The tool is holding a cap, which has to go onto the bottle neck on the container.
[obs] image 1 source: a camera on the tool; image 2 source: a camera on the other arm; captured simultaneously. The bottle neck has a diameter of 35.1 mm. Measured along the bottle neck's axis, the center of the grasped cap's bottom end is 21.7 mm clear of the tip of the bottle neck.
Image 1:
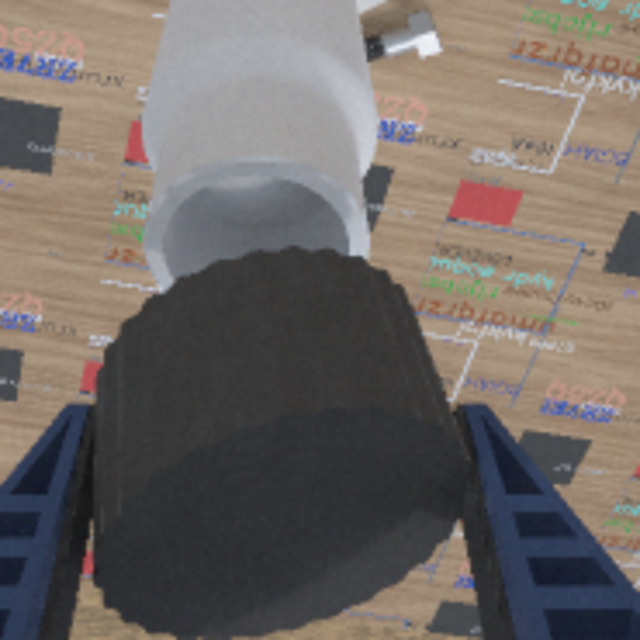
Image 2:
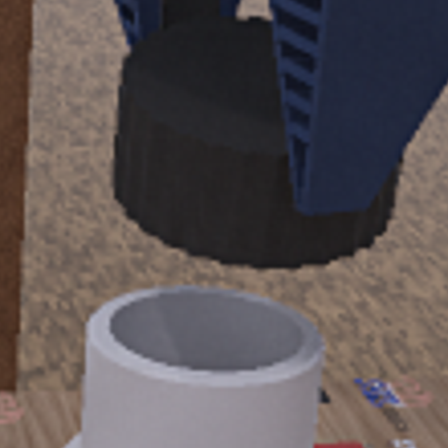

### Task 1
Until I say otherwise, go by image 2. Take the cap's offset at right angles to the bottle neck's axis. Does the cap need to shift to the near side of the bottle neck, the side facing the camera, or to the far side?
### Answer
near
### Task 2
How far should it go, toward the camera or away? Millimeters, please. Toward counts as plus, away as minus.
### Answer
+1 mm
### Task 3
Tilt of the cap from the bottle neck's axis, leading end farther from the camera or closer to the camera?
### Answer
farther
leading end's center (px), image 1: (261, 363)
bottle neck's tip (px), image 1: (256, 249)
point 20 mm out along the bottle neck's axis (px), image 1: (252, 377)
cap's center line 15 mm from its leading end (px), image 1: (285, 502)
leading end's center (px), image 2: (252, 191)
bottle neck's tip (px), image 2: (206, 330)
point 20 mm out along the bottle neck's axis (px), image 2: (217, 202)
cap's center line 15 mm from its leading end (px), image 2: (264, 99)
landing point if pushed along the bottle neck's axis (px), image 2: (239, 329)
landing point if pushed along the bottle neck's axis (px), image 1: (264, 225)
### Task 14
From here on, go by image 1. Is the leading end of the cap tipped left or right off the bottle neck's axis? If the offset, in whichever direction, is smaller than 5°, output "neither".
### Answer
left
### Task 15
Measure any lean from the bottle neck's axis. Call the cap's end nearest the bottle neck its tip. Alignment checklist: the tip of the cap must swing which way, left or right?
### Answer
right
